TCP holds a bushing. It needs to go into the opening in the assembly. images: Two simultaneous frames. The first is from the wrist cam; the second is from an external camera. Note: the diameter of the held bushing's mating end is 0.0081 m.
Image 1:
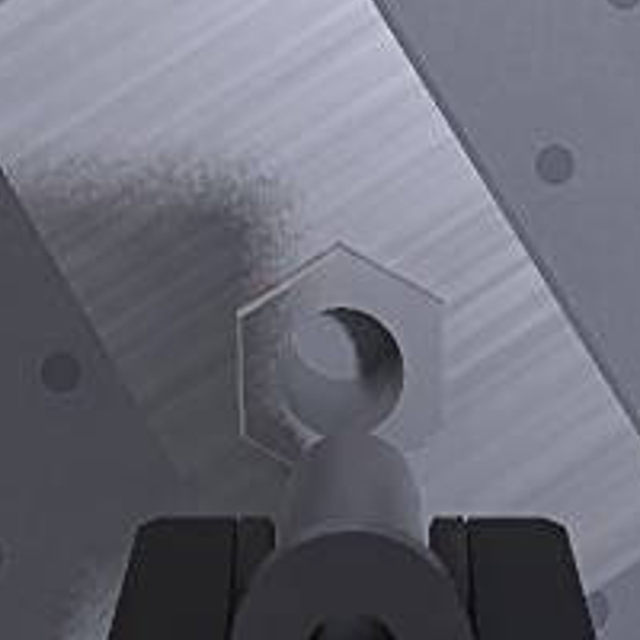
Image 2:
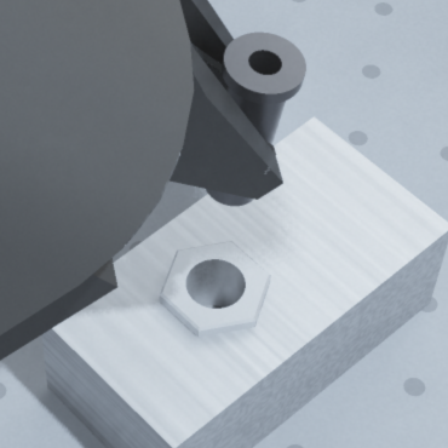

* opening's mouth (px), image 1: [341, 372]
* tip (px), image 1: [351, 503]
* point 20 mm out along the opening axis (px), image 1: [337, 472]
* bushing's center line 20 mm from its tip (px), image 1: [351, 620]
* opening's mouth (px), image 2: [215, 283]
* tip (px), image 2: [231, 184]
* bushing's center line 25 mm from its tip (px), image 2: [263, 67]
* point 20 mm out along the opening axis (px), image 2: [221, 209]
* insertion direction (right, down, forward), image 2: [0.05, 0.55, 0.83]
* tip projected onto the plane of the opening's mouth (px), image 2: [222, 288]
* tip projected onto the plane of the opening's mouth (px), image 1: [355, 360]

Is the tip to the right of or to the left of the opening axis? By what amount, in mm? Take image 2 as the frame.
right, 1 mm

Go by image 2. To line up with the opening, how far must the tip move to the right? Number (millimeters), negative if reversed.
-1

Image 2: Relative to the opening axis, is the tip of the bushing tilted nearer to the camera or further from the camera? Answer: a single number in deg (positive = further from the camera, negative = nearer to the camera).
-1

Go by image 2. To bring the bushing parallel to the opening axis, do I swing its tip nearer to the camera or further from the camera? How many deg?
further, 1°

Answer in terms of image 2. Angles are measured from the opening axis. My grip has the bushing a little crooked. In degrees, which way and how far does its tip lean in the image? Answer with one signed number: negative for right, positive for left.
7°

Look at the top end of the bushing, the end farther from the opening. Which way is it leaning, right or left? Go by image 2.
Right

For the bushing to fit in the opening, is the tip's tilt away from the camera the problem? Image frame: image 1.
Yes

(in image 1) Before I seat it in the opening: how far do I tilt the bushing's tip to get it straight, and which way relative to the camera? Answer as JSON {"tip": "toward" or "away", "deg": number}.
{"tip": "toward", "deg": 7}

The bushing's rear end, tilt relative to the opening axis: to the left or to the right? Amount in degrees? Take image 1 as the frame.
0°
